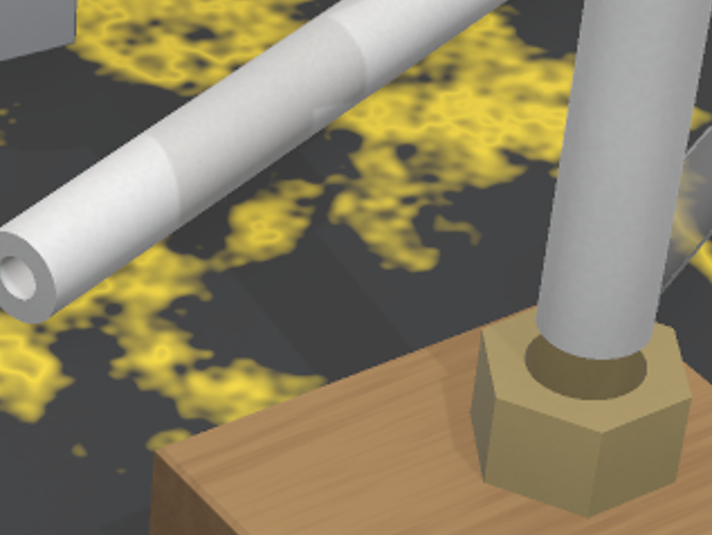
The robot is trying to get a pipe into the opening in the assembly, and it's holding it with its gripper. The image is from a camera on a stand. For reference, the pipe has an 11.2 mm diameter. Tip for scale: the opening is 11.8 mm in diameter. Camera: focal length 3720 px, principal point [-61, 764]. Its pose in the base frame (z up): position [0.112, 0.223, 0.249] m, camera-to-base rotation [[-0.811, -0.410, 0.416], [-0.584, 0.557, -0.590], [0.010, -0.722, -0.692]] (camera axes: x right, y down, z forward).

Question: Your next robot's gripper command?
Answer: It's lined up and straight, so slide it straight in.
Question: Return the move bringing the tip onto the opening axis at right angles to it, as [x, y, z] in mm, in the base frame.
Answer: [0.2, -0.1, 0.0]
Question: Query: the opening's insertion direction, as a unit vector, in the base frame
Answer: [0.00, 0.00, -1.00]
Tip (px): [594, 323]
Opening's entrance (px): [585, 362]
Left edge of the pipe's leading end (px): [536, 314]
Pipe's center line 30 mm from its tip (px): [639, 57]
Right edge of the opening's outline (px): [647, 371]
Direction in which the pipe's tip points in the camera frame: [-0.01, 0.72, 0.70]
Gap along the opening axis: 4.9 mm
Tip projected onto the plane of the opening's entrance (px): [587, 363]
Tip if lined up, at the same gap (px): [592, 322]
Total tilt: 0°
